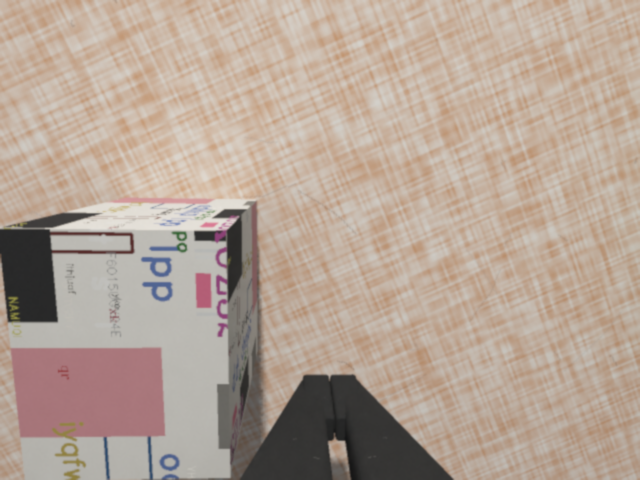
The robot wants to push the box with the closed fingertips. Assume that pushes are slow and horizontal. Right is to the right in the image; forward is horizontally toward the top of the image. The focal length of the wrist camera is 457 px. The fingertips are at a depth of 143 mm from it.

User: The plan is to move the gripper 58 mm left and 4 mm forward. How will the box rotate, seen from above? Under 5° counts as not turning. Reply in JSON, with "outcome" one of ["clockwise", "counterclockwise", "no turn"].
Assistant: {"outcome": "clockwise"}

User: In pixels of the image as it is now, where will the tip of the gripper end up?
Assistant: (141, 376)

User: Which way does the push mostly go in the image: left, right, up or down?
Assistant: left

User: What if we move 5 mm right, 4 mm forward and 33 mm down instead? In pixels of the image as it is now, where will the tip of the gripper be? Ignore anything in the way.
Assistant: (335, 332)

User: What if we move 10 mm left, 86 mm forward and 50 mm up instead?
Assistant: (290, 64)

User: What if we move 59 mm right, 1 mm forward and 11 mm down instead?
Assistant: (498, 363)

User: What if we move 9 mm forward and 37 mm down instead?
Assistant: (323, 316)

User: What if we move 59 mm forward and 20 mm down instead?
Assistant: (325, 190)

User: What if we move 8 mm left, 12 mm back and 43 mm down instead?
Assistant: (303, 360)
